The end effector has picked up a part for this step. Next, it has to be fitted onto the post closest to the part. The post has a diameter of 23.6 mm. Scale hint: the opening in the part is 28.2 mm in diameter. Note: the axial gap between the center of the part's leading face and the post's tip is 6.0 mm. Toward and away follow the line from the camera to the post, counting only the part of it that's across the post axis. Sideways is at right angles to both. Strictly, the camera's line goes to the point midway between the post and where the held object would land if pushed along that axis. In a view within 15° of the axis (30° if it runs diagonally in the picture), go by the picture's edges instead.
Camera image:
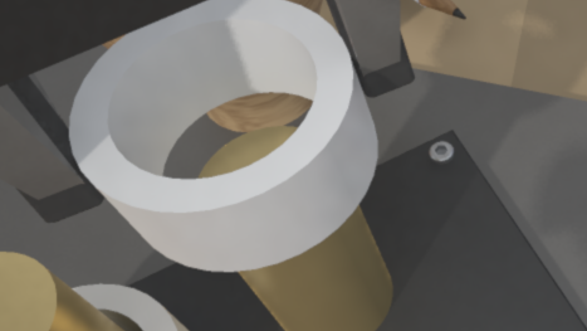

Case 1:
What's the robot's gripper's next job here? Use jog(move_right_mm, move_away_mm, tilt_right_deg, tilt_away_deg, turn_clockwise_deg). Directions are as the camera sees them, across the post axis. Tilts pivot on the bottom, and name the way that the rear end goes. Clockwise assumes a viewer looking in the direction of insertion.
jog(0.0, -0.1, 0, 0, 0)
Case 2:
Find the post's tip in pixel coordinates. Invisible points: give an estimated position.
[268, 184]
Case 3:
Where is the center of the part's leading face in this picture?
[255, 162]
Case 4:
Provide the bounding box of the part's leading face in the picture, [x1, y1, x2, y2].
[129, 69, 378, 271]
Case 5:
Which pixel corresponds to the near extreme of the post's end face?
[299, 236]
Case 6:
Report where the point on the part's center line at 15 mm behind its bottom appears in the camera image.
[218, 101]
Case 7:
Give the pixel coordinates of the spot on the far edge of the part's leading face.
[208, 85]
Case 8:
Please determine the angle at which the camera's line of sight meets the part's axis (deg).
40 degrees
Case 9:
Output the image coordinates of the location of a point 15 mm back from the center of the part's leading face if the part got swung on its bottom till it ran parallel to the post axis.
[218, 101]
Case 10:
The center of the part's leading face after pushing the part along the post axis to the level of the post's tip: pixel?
[267, 183]
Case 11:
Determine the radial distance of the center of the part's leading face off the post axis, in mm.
0.1 mm
